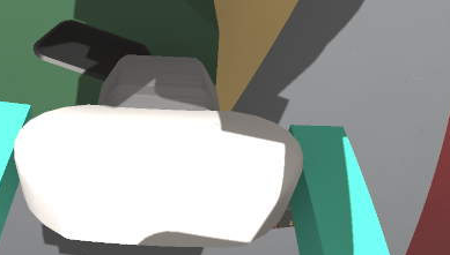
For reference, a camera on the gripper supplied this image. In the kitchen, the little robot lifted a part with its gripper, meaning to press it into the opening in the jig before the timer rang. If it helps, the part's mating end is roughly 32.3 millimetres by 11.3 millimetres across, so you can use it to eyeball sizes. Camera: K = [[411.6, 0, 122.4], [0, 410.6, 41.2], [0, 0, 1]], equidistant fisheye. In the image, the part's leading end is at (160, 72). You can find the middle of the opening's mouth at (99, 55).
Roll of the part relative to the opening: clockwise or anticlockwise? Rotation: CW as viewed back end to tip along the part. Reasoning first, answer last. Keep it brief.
Across its tip, its midline runs from (105, 70) to (214, 75)
Matched to the opening, that would run from (108, 55) to (210, 88)
So it's rolled about 18° anticlockwise
Final answer: anticlockwise
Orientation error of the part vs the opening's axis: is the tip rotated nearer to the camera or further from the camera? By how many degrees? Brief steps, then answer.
If it were straight, the part would be seen about 36° from end-on
It's seen about 34° from end-on
Its back end leans 36 - 34 = 2° nearer to the camera, so its tip points further from the camera
Final answer: further, 2°
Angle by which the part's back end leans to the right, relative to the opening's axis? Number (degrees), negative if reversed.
1
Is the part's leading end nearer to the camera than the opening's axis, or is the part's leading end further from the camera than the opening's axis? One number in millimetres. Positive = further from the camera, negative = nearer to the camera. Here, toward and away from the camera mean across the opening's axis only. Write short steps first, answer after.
Tip at (160, 72), opening at (99, 55)
Gap along the axis ≈ 3.0 mm
Pushed straight in, it lands at (160, 66)
Its miss has a component of 0.5 px further from the camera
Scale that way ≈ 2.91 px/mm
Offset = 0.5 / 2.91 = 0.2 mm
Final answer: 0.2
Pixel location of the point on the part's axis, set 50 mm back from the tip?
(156, 224)
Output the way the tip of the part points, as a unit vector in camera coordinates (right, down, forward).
[0.09, -0.49, 0.87]
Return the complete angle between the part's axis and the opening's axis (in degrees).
3°
